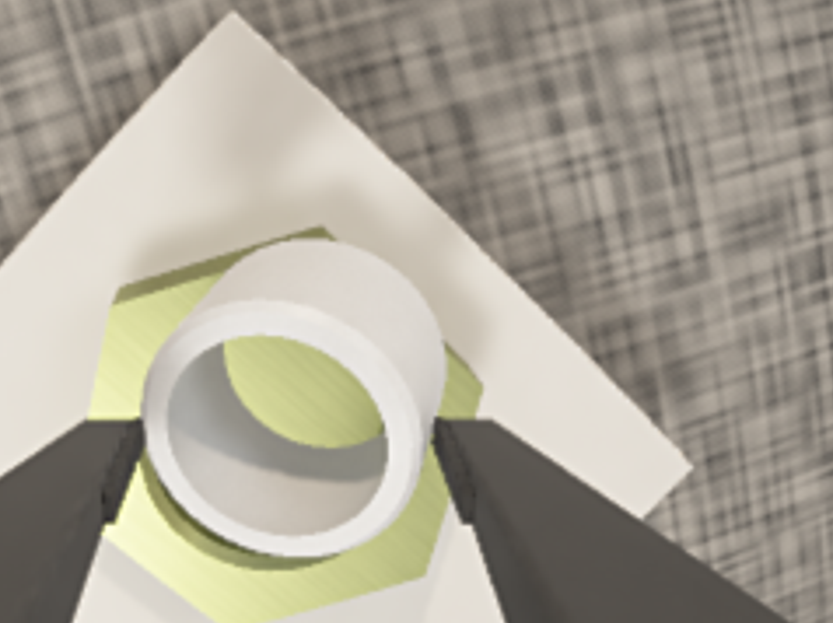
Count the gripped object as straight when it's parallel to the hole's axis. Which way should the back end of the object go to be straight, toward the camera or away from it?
Toward the camera, by 5.6°.

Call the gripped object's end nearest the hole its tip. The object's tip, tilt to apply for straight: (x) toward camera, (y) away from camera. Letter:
y

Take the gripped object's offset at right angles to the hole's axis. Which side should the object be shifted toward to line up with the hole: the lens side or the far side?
the far side

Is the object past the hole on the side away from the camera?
No

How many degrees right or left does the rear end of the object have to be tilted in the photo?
19.0° right.

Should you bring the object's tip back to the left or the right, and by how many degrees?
The left, 19.0°

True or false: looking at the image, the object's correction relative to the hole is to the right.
False

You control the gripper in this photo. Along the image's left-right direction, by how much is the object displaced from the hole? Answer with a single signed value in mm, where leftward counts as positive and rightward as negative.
-9.0 mm
